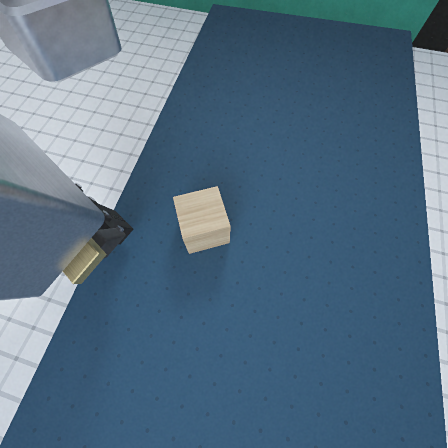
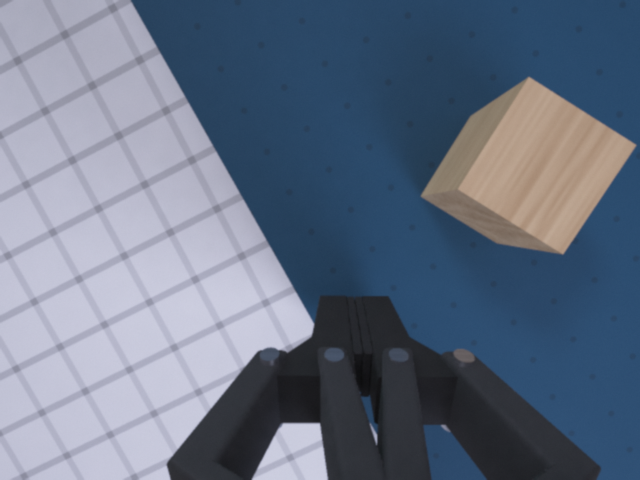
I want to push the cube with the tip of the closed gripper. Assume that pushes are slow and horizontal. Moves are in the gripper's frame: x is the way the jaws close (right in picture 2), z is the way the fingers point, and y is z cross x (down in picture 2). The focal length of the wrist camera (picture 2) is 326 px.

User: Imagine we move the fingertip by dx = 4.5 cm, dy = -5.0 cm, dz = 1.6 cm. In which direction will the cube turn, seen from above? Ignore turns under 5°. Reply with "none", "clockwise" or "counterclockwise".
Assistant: clockwise

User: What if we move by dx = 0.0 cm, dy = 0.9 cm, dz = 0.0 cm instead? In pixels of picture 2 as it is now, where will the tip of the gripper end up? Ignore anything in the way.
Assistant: [351, 337]

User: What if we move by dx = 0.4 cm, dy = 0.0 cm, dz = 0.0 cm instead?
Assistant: [364, 315]
